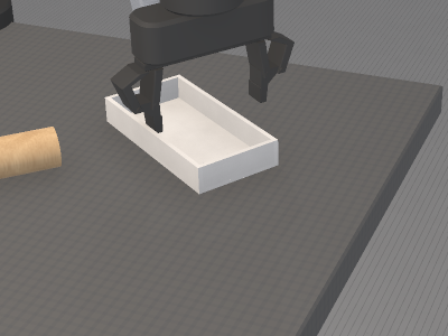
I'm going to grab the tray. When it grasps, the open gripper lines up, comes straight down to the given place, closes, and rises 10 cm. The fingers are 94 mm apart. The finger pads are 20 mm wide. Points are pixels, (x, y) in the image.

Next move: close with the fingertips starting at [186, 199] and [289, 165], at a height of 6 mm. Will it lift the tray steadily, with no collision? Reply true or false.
false
